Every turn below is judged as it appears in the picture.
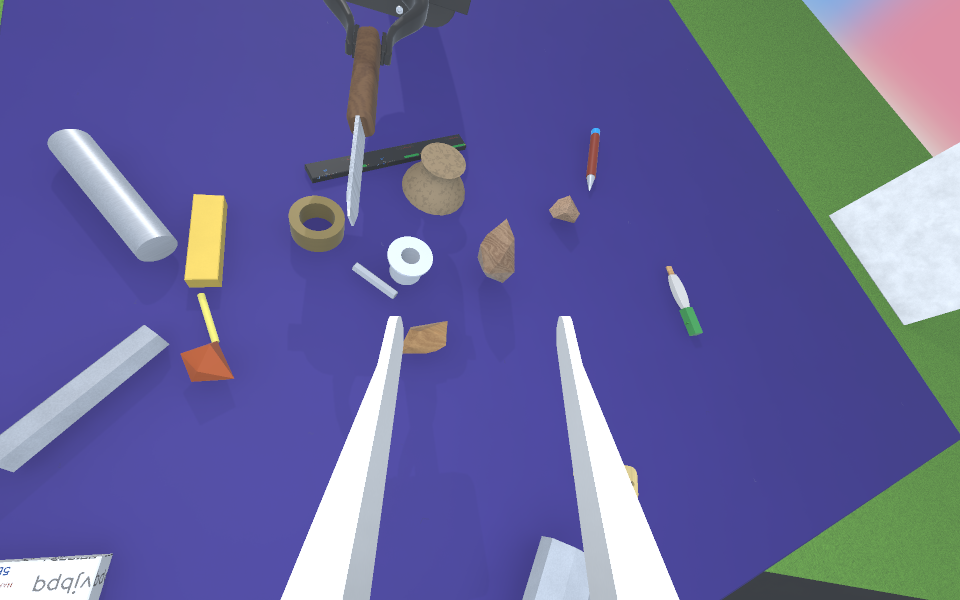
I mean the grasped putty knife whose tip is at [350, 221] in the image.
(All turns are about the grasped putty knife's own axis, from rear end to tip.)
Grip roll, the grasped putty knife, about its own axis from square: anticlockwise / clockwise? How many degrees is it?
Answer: anticlockwise, 17.1 degrees
